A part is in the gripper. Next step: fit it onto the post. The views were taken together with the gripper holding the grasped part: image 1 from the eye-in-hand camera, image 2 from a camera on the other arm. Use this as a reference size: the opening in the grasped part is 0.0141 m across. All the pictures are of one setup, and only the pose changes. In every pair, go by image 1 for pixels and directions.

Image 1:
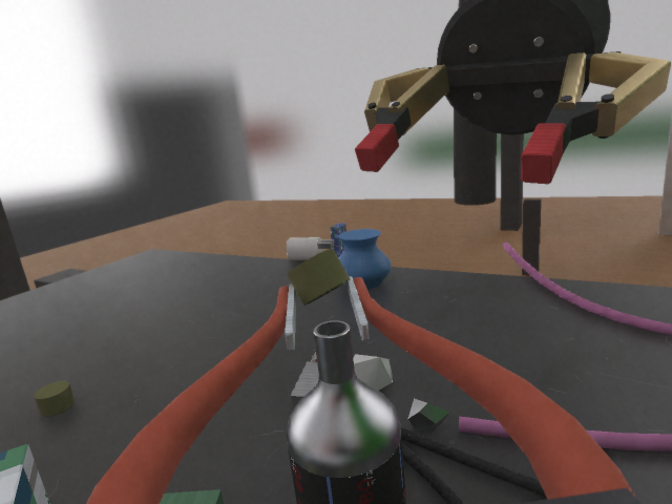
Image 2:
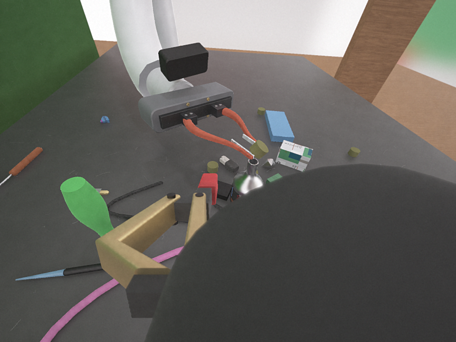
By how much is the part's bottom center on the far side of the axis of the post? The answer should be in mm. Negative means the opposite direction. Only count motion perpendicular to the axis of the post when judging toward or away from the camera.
0.0
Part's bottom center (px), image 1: [327, 292]

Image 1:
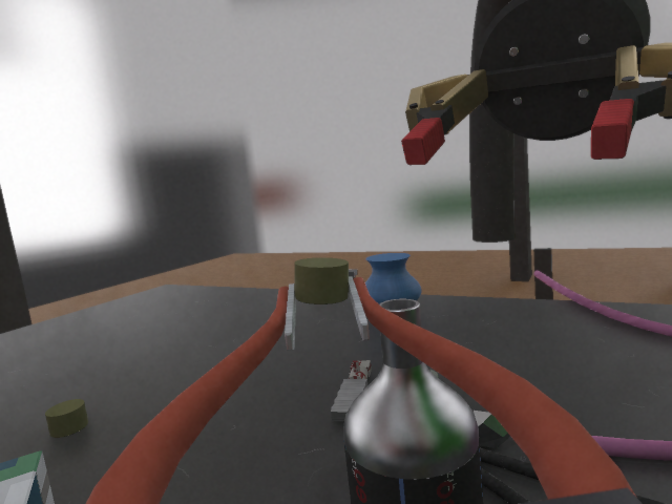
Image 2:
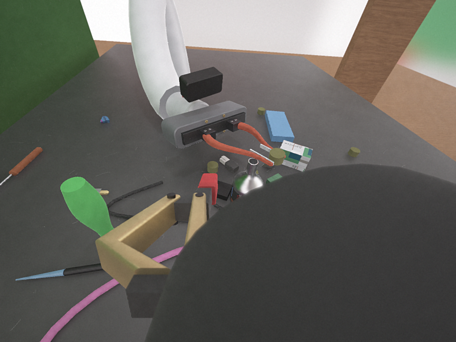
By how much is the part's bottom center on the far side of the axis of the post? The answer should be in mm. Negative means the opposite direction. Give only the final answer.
13.6
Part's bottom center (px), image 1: [321, 297]

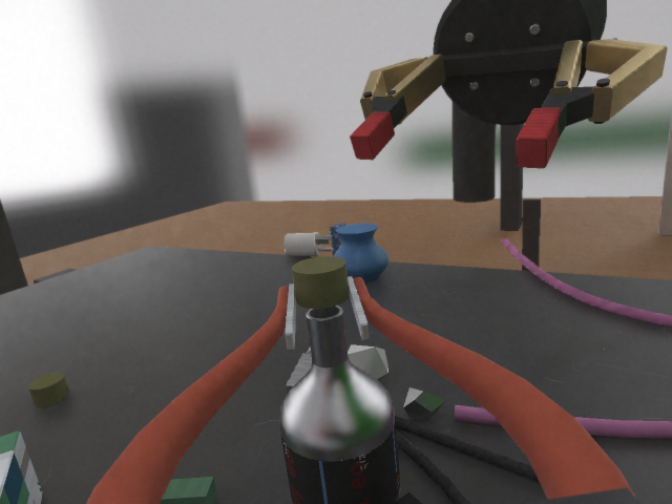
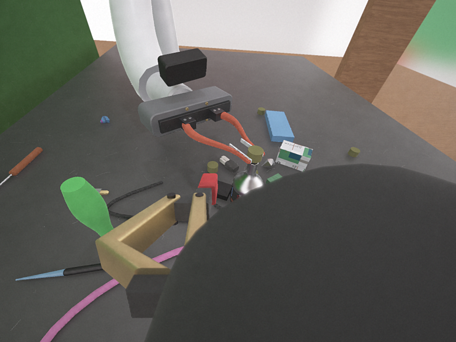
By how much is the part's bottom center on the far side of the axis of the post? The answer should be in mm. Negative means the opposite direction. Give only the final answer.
0.0
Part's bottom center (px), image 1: [322, 298]

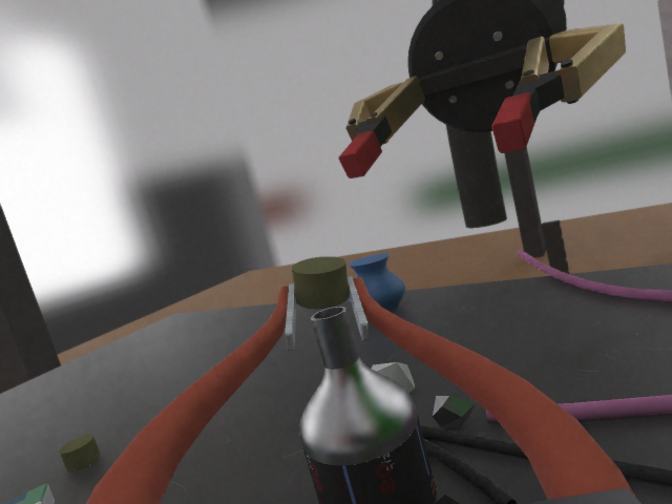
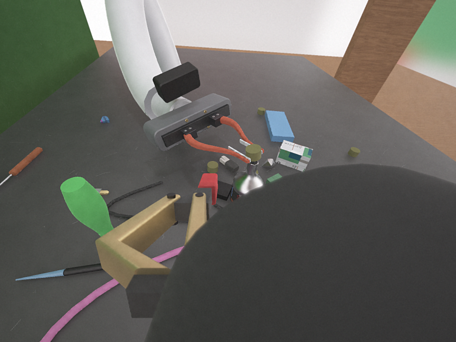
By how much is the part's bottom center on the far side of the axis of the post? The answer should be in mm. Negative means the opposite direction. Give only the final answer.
-1.5
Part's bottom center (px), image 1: [322, 298]
